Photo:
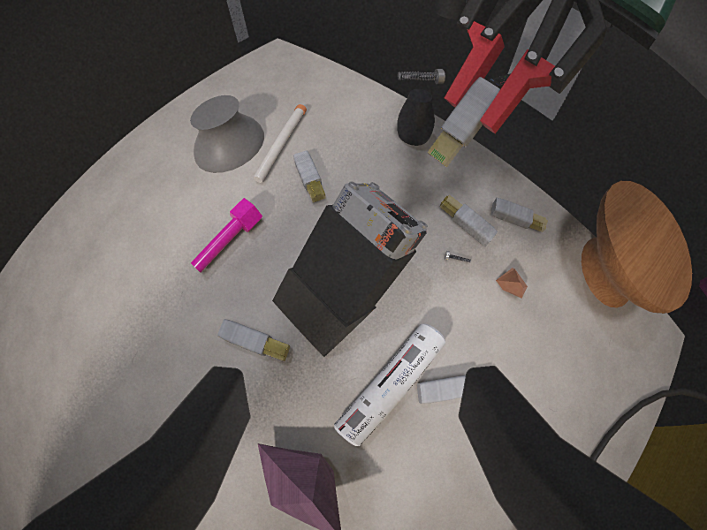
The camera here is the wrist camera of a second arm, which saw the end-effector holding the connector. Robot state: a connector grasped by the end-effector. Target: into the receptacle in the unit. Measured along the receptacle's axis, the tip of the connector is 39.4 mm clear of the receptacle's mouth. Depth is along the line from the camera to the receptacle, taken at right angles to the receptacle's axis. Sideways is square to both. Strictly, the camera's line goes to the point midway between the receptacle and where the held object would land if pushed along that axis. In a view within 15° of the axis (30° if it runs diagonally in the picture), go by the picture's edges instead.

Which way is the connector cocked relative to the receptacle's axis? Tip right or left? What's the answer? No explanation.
left

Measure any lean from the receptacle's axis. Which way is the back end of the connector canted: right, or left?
It's canted right.

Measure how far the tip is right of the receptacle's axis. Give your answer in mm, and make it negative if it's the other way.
-0.1

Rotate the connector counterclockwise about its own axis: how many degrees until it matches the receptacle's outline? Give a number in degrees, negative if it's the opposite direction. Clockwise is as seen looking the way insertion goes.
0

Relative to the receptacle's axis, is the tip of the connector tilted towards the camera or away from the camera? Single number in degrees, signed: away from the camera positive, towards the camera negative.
-5

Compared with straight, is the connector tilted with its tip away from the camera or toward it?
It's tilted with its tip toward the camera.

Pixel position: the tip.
(437, 160)

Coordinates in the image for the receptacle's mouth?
(397, 218)

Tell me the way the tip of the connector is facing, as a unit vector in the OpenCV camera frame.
[-0.54, 0.74, 0.40]

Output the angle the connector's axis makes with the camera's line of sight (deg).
90

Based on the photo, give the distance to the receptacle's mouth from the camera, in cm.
18.2 cm

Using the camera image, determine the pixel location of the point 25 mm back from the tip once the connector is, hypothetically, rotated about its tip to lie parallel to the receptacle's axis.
(462, 121)

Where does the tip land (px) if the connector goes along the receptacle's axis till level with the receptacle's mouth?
(397, 217)
